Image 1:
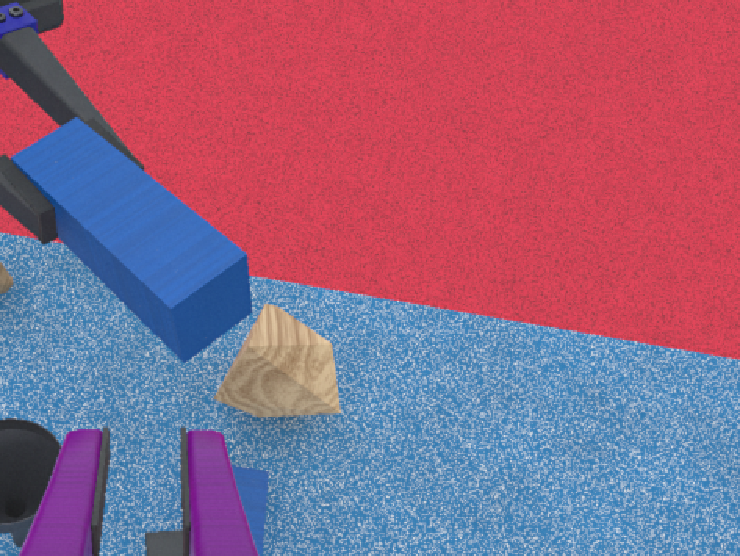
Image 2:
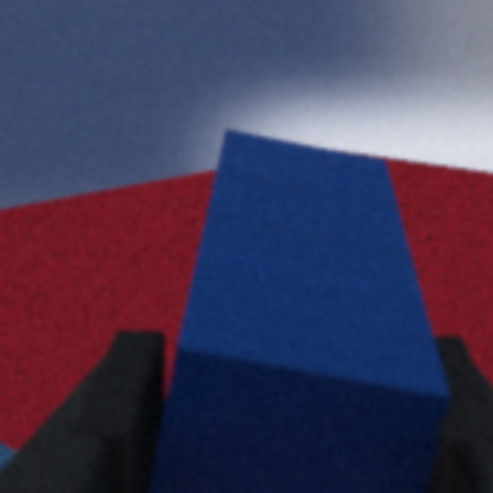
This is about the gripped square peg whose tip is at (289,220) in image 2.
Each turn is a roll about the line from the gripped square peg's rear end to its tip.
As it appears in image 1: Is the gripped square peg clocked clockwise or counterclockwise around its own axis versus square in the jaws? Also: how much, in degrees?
Counterclockwise, 10°
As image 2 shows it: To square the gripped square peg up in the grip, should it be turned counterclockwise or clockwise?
Counterclockwise
